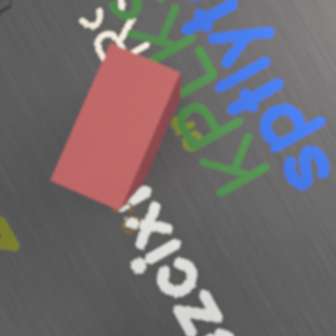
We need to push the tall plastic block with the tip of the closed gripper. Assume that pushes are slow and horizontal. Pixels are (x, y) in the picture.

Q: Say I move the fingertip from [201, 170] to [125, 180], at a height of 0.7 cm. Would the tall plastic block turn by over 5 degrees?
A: Yes.
